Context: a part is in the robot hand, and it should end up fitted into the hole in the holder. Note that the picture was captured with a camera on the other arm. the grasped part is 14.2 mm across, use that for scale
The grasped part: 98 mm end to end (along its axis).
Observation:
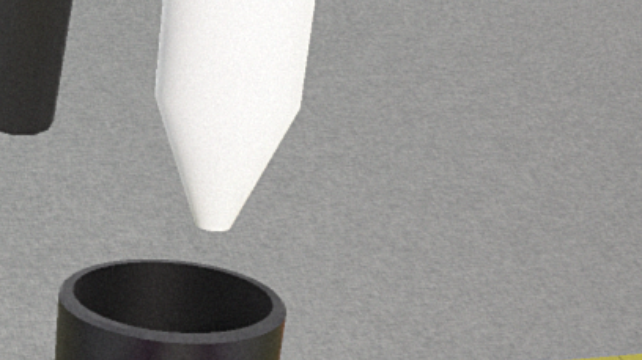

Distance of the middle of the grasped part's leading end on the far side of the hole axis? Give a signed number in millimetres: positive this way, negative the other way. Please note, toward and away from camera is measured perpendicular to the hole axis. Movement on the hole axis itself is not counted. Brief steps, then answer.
Leading end at [212, 225], hole at [172, 295]
Gap along the axis ≈ 1.6 mm
Pushed straight in, it lands at [211, 240]
Its miss has a component of 57.7 px away from the camera
Scale that way ≈ 3.32 px/mm
Offset = 57.7 / 3.32 = 17.4 mm
=> 17.4
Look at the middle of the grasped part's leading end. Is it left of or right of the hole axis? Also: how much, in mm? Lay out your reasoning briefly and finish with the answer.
Leading end at [212, 225], hole at [172, 295]
Gap along the axis ≈ 1.6 mm
Pushed straight in, it lands at [211, 240]
Its miss has a component of 32.5 px right
Scale that way ≈ 10.35 px/mm
Offset = 32.5 / 10.35 = 3.1 mm
=> right, 3.1 mm
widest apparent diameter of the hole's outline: 200 px
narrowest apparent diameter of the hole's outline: 69 px
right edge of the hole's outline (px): [272, 304]
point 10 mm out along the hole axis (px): [183, 187]
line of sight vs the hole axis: 70°
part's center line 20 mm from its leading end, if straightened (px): [235, 24]
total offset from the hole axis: 17.7 mm
